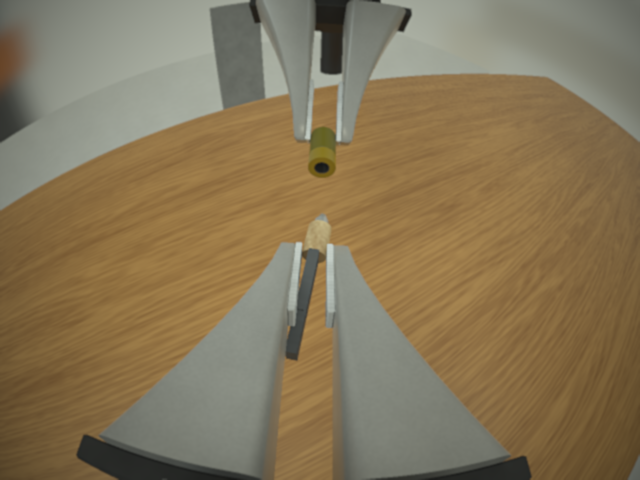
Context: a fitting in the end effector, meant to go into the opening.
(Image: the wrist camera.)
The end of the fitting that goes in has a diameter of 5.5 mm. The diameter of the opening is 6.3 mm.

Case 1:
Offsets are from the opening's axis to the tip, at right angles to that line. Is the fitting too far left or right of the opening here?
right
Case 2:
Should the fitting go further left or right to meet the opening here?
left
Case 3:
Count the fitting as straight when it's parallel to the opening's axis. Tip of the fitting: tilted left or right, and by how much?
Right by 8.3°
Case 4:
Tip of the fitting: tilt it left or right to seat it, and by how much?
Left by 8.3°
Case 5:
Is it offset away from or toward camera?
Away
